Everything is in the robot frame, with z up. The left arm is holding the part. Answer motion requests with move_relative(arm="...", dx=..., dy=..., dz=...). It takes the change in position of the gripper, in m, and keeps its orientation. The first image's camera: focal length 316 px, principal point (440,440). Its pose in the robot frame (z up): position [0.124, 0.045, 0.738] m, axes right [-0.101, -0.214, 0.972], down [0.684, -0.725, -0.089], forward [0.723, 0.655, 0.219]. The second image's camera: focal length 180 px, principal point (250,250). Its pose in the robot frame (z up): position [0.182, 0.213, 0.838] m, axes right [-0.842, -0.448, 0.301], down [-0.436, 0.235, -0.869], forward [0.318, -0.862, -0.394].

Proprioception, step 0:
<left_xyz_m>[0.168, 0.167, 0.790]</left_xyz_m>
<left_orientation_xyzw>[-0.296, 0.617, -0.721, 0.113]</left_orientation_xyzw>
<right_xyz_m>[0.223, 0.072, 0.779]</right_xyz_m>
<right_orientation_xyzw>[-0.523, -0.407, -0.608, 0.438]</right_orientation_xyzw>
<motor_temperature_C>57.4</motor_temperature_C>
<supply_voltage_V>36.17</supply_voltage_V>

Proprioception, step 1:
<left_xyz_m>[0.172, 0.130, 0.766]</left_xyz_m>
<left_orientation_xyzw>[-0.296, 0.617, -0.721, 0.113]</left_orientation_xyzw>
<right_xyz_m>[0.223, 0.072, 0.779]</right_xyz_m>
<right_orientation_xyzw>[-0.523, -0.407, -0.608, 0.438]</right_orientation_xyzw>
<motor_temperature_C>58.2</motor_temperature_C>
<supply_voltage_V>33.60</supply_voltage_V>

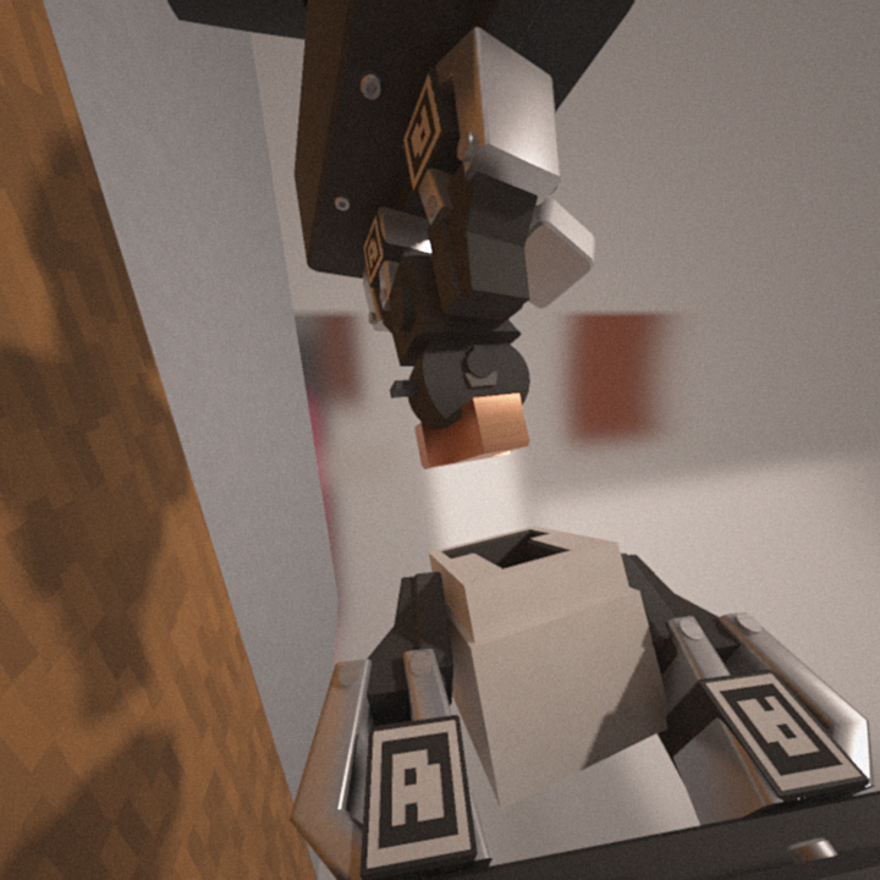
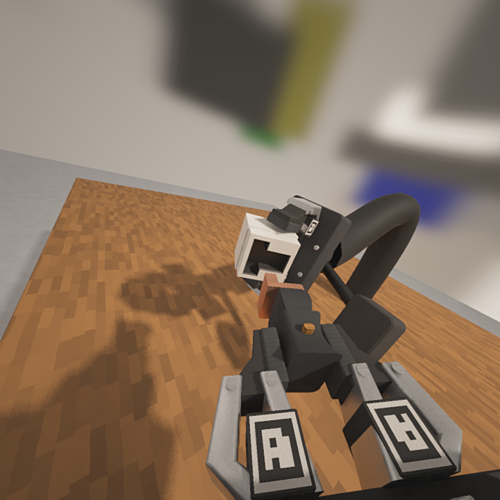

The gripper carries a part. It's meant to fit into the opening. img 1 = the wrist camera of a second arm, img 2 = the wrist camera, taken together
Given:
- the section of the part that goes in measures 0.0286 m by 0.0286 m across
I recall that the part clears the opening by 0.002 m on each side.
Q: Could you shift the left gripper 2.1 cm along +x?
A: move_relative(arm="left", dx=0.021, dy=0.000, dz=0.000)

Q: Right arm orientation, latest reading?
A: [-0.523, -0.407, -0.608, 0.438]
